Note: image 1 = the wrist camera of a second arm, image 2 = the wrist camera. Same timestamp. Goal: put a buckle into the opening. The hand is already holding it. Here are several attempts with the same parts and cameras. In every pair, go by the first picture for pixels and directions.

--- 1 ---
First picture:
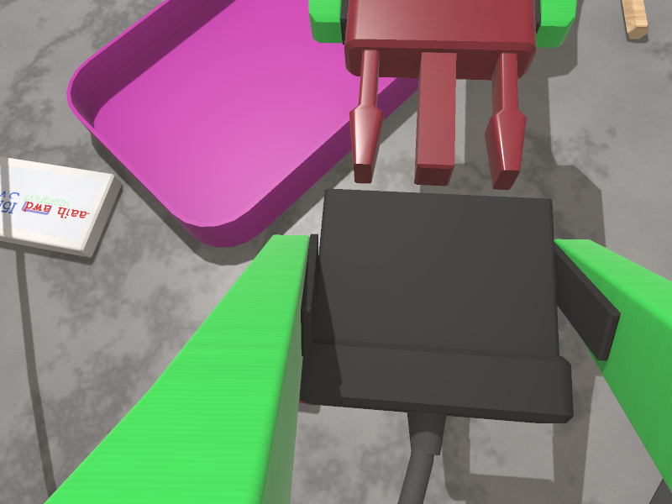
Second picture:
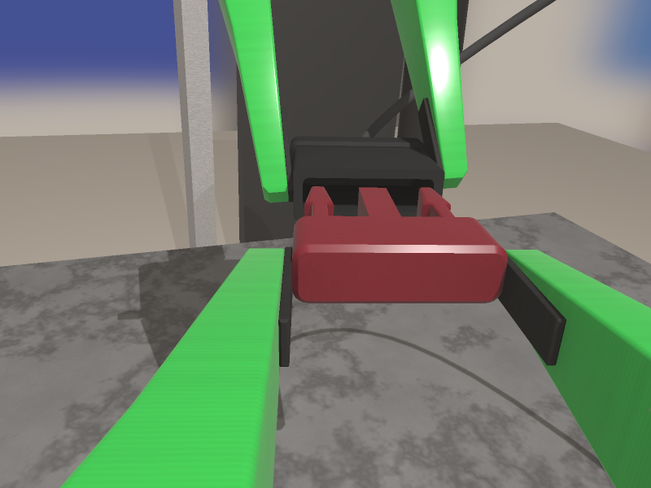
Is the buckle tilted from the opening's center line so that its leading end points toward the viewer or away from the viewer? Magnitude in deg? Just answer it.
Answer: 0°
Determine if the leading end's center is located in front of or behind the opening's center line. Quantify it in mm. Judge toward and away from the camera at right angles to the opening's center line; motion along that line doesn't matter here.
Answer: 0.0 mm
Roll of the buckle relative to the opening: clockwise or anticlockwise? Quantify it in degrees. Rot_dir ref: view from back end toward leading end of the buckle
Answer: 0°
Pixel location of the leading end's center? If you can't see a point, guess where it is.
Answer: [433, 177]
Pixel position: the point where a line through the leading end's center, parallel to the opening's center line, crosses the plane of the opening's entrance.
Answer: [432, 209]
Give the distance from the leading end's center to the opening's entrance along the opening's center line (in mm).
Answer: 6.3

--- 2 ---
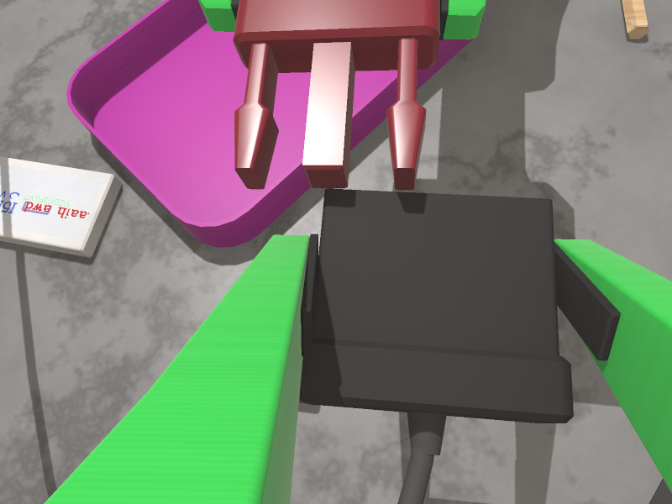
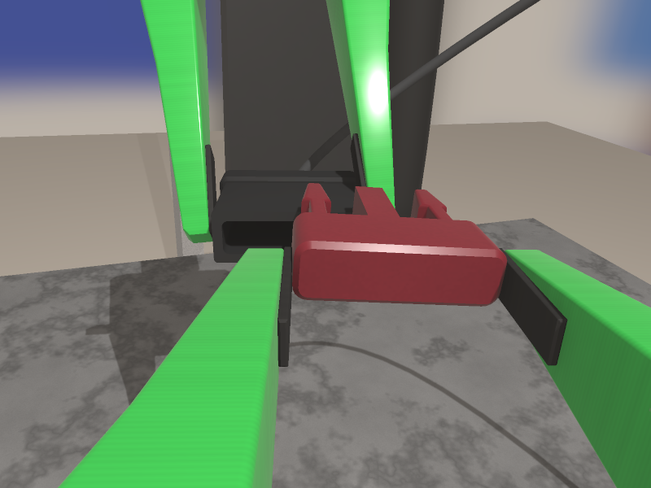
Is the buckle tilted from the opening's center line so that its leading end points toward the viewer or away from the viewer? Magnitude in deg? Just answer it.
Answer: 0°
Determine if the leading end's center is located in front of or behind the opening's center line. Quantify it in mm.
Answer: 9.1 mm in front
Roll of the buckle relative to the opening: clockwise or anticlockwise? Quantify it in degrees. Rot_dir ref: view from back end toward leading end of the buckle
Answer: 3° clockwise
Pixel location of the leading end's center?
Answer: [325, 179]
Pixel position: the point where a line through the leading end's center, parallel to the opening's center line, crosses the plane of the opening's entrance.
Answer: [325, 181]
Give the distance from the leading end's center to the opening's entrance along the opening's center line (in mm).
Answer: 0.4

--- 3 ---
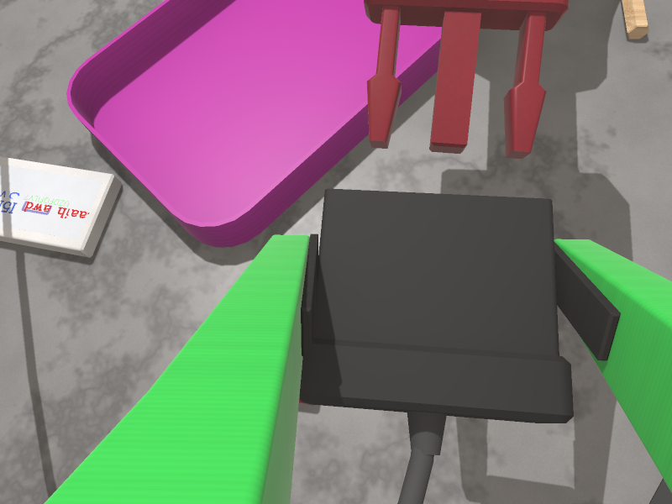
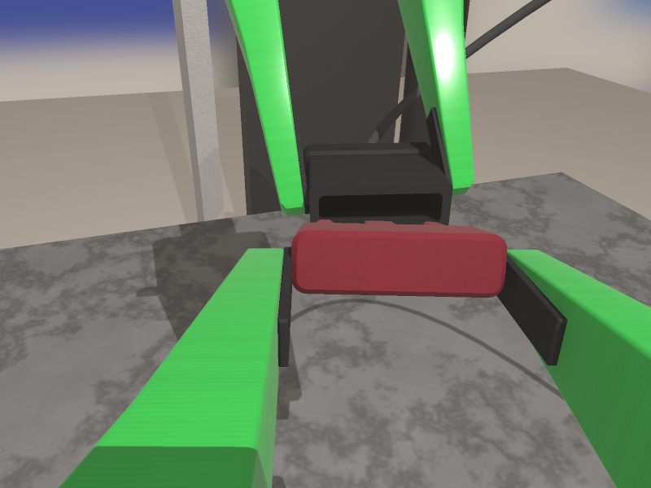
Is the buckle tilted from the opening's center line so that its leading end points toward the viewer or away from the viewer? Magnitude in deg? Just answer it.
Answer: 20° away
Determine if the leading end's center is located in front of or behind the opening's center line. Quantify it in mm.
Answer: 1.8 mm behind
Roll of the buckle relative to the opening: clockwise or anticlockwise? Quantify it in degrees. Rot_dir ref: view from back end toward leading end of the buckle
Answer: 2° clockwise
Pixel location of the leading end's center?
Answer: [447, 149]
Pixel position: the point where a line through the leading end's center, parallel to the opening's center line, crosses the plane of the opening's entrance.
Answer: [445, 213]
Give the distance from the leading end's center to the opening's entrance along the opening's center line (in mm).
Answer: 12.7

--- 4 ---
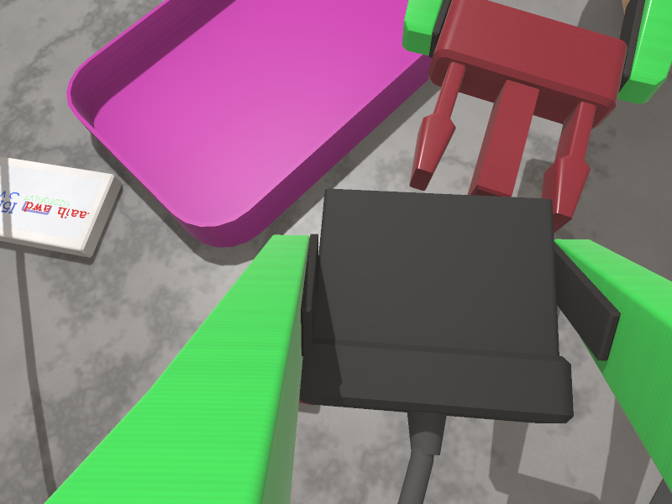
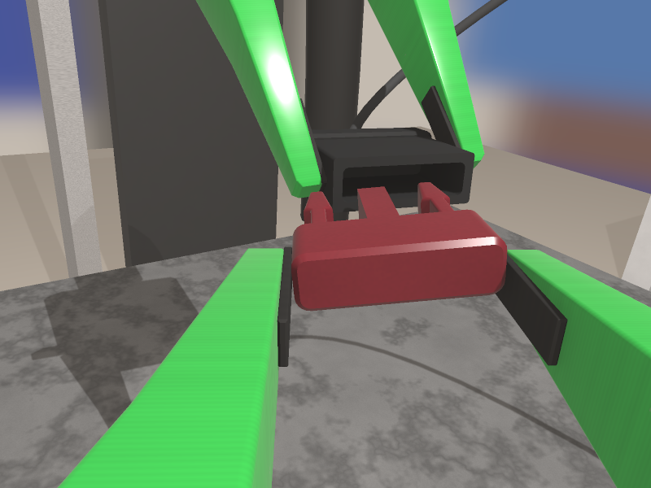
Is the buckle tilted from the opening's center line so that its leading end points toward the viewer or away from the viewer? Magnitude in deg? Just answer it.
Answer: 4° toward
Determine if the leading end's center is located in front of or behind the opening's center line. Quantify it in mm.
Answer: 5.1 mm behind
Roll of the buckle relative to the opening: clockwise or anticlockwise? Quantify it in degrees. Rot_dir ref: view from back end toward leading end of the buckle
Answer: 6° anticlockwise
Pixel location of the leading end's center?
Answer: [487, 201]
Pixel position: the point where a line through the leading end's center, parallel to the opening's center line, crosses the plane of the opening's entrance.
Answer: [487, 220]
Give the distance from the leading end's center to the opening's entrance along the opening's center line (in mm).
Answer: 3.6

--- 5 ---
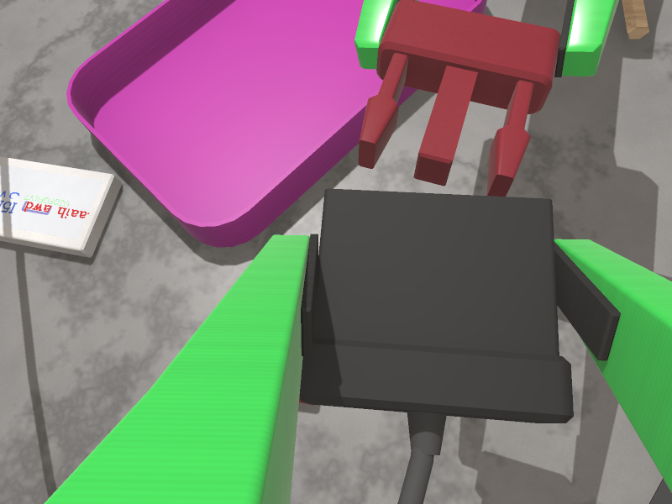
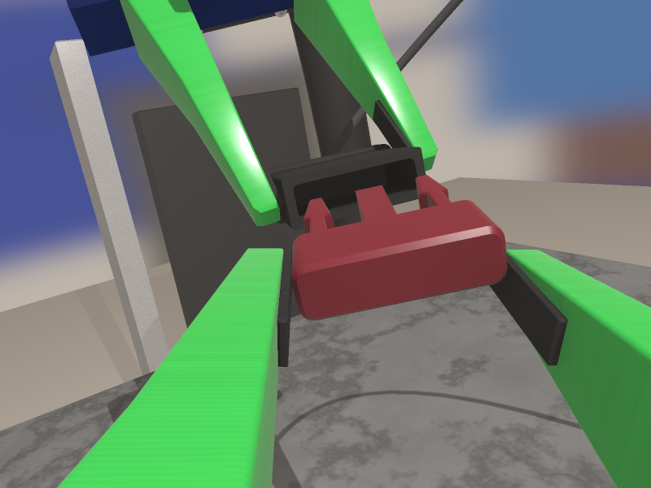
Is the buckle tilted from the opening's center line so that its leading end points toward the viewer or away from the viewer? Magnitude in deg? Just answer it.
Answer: 12° toward
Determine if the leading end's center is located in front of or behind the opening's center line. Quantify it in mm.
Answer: 3.2 mm behind
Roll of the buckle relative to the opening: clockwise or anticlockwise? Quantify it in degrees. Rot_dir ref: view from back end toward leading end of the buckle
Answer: 1° anticlockwise
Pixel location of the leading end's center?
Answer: [431, 171]
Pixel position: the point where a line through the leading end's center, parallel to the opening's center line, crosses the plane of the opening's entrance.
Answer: [430, 216]
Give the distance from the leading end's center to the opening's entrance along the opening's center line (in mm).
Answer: 9.0

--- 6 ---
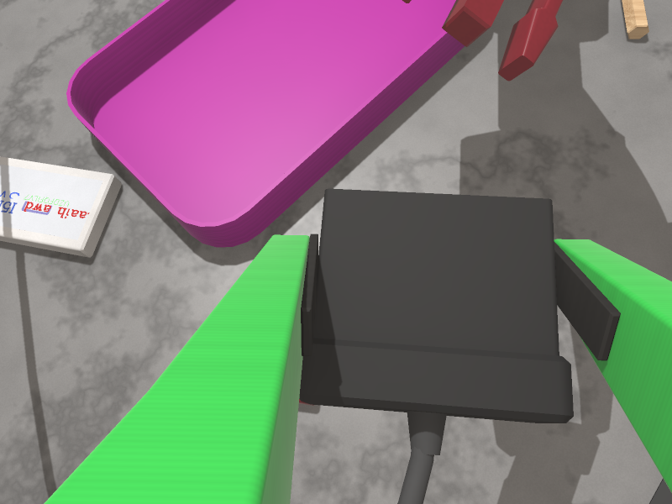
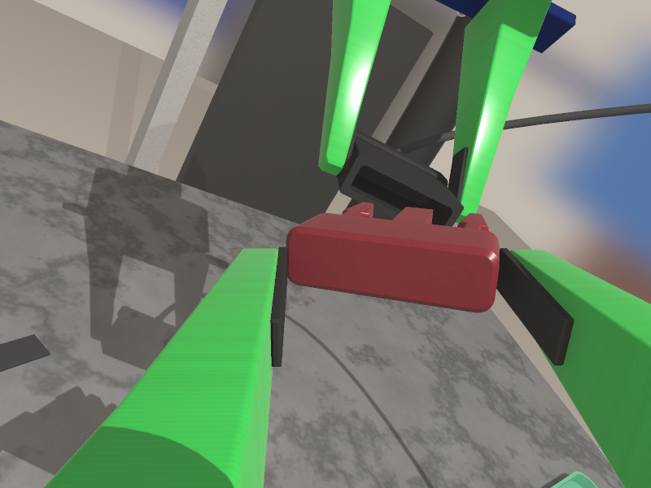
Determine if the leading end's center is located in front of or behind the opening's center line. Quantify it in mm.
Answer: 3.3 mm in front
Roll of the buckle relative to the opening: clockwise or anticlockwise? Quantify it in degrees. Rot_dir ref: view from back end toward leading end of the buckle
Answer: 26° anticlockwise
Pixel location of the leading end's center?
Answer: [464, 29]
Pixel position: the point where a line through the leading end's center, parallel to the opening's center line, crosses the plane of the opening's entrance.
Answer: [462, 201]
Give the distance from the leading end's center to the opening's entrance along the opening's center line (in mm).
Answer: 35.3
